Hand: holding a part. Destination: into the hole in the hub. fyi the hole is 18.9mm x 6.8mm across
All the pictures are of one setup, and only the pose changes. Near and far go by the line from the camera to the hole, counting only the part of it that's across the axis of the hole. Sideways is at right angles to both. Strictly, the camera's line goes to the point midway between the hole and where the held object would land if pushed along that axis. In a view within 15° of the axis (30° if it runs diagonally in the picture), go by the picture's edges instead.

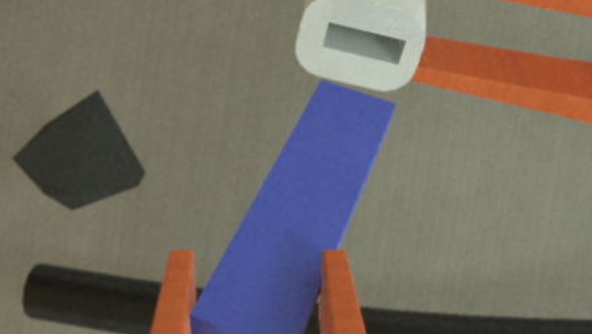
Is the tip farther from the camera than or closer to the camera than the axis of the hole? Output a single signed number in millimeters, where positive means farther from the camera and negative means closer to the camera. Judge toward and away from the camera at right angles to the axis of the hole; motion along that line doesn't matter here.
5
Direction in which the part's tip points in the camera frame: [0.32, -0.60, 0.73]

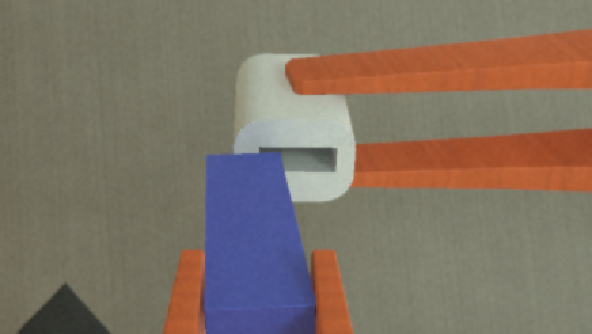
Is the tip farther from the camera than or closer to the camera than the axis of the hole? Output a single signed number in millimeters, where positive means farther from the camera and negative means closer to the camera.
-1
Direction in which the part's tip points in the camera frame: [-0.06, -0.37, 0.93]

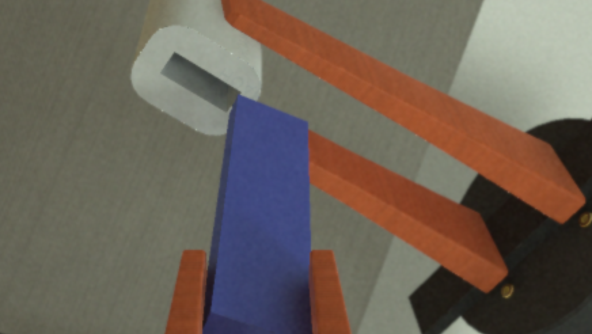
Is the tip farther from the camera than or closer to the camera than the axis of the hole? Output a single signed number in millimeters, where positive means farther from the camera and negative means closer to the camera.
4
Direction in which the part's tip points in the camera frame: [0.03, -0.55, 0.83]

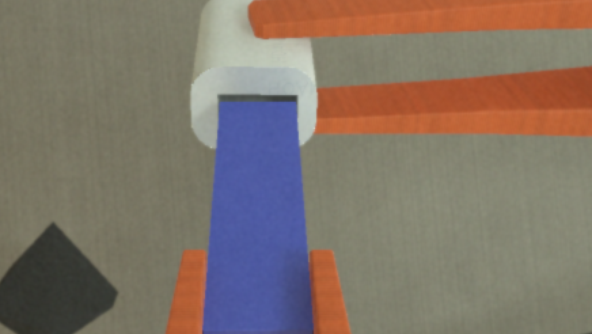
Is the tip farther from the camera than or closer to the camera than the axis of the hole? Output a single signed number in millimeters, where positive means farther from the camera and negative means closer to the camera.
0
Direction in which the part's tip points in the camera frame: [-0.01, -0.57, 0.82]

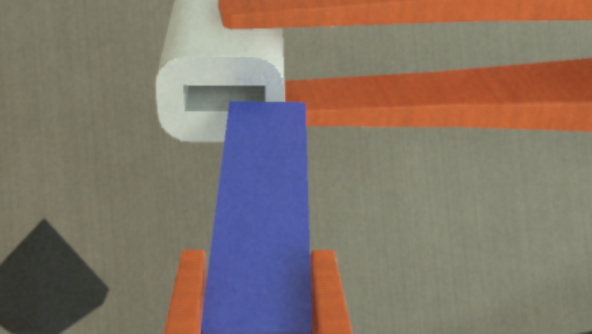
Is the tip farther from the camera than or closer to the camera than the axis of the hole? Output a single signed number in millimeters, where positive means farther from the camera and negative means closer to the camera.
3
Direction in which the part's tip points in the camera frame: [0.02, -0.57, 0.82]

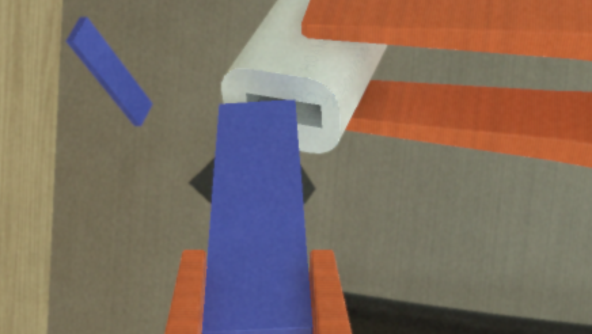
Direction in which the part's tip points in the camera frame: [-0.01, -0.57, 0.82]
